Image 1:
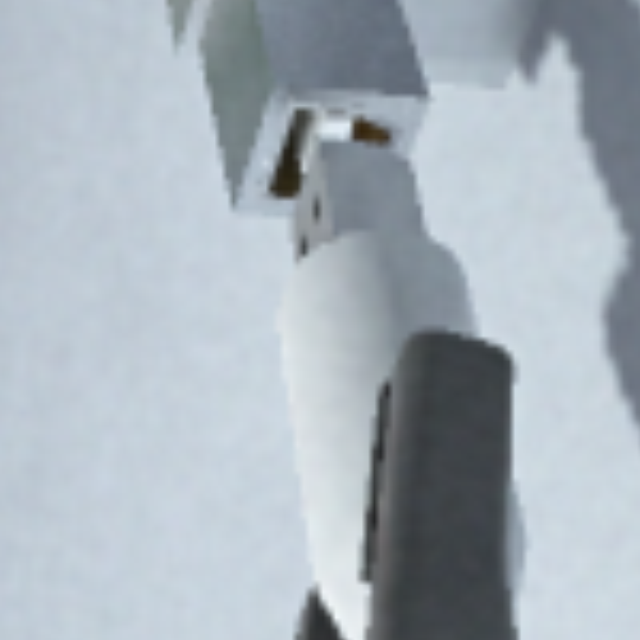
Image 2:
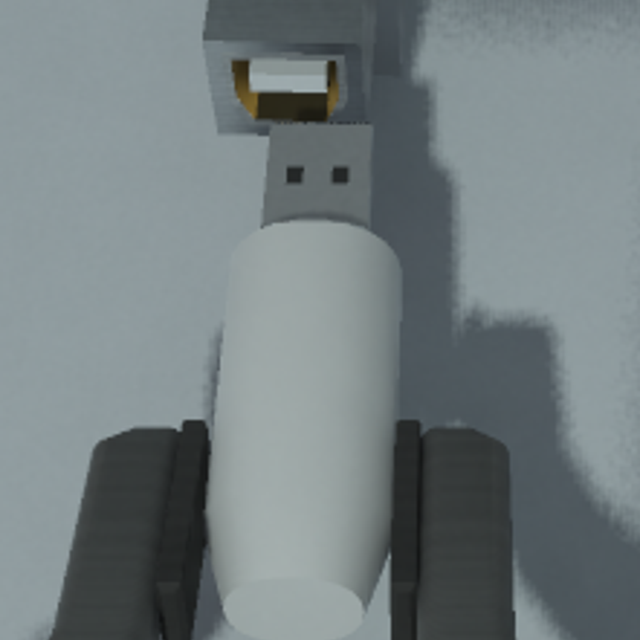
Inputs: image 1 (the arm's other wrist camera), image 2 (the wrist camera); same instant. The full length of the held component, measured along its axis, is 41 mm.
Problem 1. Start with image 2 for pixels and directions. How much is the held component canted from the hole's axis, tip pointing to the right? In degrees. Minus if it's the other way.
-1
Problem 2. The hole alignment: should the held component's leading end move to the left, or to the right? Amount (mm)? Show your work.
Tip at x=323, y=152, hole at x=287, y=90
Gap along the axis ≈ 7.0 mm
Pushed straight in, it lands at x=329, y=86
Its miss has a component of 42.1 px to the right
Scale that way ≈ 12.06 px/mm
Offset = 42.1 / 12.06 = 3.5 mm
Answer: 3.5 mm left
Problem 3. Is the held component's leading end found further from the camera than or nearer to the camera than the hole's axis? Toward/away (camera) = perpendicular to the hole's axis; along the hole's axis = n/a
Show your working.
Image 2: tip at x=323, y=152, hole at x=287, y=90
Image 1: tip at x=352, y=183, hole at x=331, y=157
Let g be the gap along the axis, d the offset away from image 2's camera, and s the offset to the right in image 2
s ≈ 3.5 mm
In image 2 it looks 4.6 mm out along the axis: 0.77 g + 0.63 d - 0.01 s = 4.6
In image 1 it looks 1.0 mm across the axis (right is positive): 0.83 d + 0.56 s = 1.0
Solving: g = 7.0 mm, d = -1.2 mm
Answer: Nearer
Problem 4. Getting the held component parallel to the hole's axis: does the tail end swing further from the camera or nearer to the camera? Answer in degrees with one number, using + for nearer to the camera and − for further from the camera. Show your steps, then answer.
Tip at x=323, y=152
30 mm back along its center line: x=303, y=467
If it were straight, that would be at x=292, y=485
The difference has a component of 16.9 px nearer to the camera
At about 6.64 px/mm, that's 16.9 / 6.64 = 2.5 mm
Its tail end leans asin(2.5 / 30) = 5° that way, so its tip points further from the camera
Answer: -5
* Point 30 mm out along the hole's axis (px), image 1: x=413, y=461
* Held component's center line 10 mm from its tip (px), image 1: x=368, y=277
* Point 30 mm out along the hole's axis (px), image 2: x=252, y=403
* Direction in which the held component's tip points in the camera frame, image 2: [0.00, -0.75, 0.66]
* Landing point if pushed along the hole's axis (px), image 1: x=334, y=119
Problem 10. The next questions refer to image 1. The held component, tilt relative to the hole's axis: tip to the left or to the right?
Right
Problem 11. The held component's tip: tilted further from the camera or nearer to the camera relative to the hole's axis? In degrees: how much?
4 degrees further
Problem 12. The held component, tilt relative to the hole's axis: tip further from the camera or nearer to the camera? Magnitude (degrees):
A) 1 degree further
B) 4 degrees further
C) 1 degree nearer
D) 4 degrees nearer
B
